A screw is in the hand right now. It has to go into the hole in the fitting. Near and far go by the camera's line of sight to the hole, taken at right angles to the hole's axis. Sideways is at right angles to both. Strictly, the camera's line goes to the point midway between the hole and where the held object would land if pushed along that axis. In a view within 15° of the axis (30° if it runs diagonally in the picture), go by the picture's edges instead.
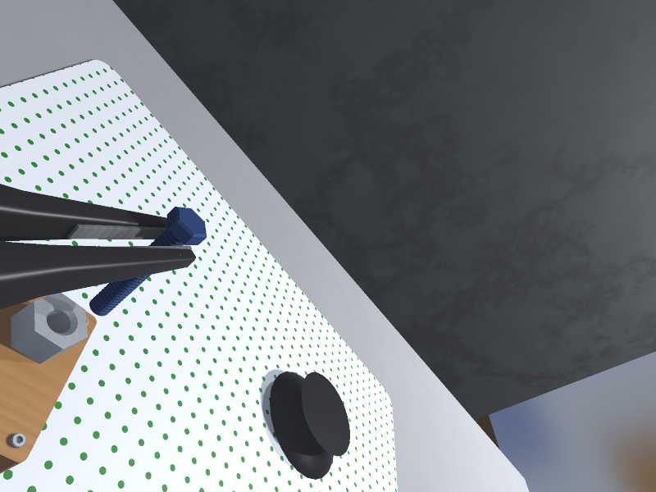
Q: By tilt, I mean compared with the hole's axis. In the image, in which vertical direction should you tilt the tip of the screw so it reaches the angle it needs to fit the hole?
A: Up
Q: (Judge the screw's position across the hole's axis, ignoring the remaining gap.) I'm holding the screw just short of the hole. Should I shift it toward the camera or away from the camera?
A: I should shift it toward the camera.
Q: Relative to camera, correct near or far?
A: Near
